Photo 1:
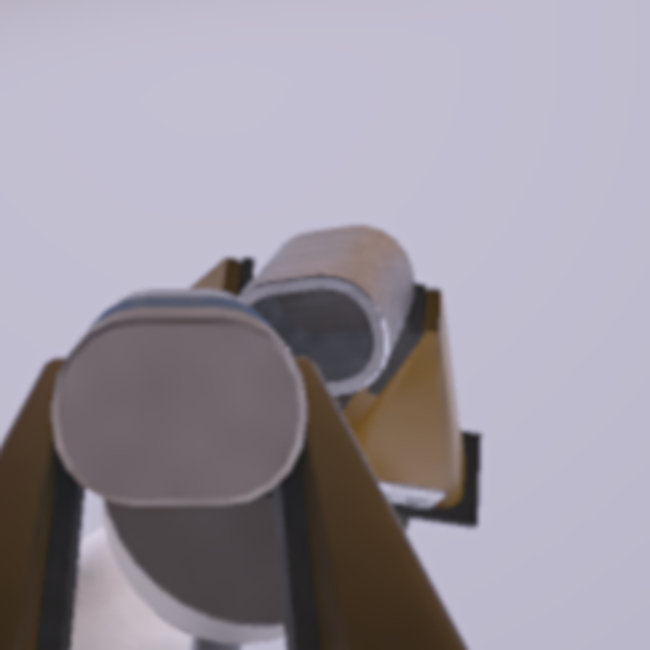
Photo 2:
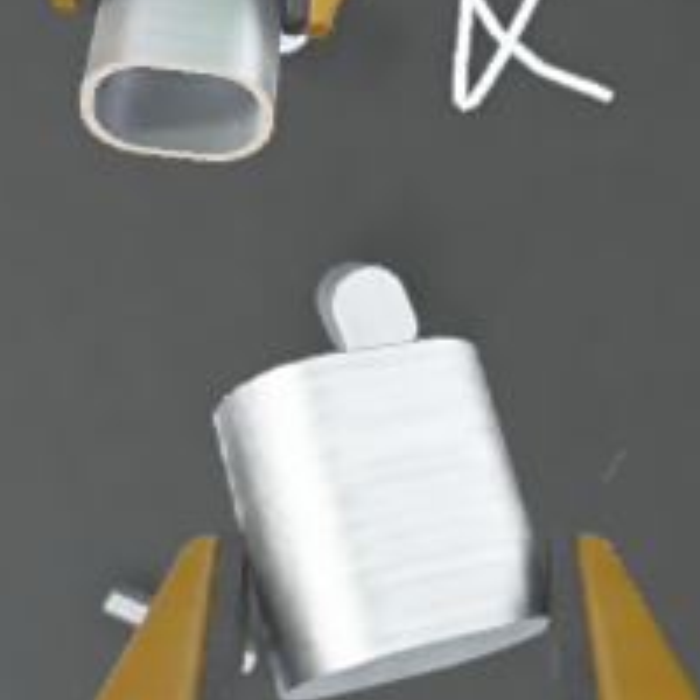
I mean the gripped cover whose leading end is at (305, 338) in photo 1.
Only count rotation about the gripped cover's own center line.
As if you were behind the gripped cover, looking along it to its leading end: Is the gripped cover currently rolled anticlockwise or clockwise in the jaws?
Clockwise
